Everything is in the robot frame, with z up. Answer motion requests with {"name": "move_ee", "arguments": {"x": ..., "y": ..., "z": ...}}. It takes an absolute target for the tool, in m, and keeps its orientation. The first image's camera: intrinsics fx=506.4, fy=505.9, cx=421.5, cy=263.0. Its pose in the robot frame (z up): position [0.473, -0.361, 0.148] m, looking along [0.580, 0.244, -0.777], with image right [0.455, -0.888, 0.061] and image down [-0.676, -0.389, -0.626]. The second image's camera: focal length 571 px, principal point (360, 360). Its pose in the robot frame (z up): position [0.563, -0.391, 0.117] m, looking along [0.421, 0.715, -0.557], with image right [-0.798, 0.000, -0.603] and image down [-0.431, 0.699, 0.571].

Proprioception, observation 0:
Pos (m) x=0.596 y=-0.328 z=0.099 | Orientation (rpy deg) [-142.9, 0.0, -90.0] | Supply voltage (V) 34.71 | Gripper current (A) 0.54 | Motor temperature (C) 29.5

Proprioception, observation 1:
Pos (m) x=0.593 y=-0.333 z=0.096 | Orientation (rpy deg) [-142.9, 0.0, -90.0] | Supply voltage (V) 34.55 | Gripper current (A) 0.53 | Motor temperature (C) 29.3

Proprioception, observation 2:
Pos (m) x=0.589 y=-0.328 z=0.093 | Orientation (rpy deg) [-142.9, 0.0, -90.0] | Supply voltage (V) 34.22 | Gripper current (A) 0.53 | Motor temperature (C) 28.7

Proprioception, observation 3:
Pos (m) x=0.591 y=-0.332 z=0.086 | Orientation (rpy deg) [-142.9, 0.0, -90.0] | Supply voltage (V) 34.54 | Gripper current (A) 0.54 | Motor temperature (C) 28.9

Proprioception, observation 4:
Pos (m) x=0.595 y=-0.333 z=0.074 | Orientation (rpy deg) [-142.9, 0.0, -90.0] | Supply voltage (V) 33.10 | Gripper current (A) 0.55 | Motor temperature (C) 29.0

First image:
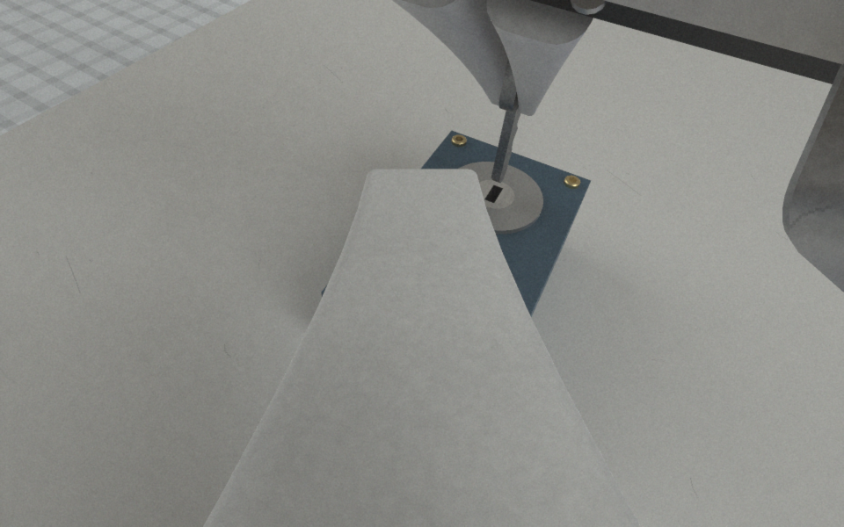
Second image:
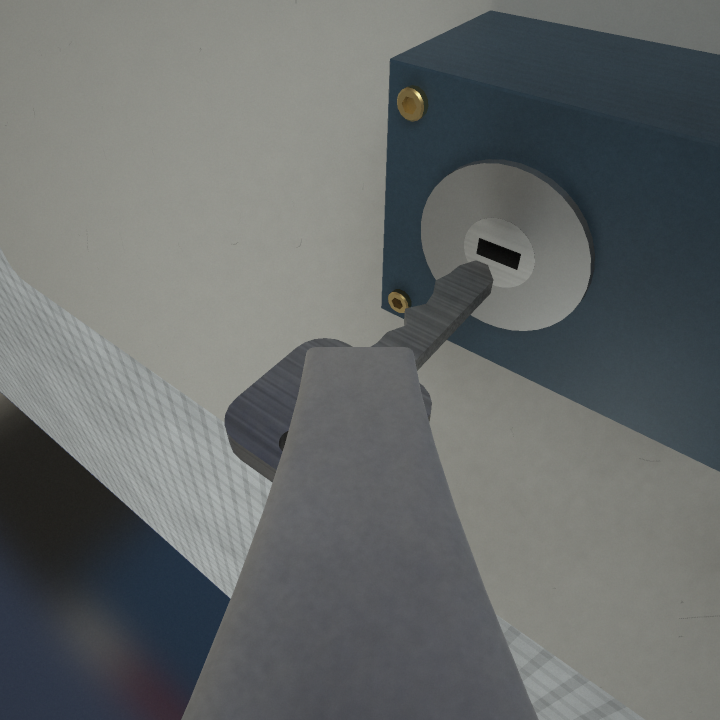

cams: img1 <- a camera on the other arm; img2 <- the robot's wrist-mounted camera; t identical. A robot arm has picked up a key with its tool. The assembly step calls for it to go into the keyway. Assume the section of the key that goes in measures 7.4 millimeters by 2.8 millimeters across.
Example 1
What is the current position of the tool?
x=0.595 y=-0.333 z=0.074
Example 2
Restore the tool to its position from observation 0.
{"name": "move_ee", "arguments": {"x": 0.596, "y": -0.328, "z": 0.099}}
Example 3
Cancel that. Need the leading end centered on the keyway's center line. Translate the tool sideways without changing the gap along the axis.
{"name": "move_ee", "arguments": {"x": 0.595, "y": -0.333, "z": 0.074}}
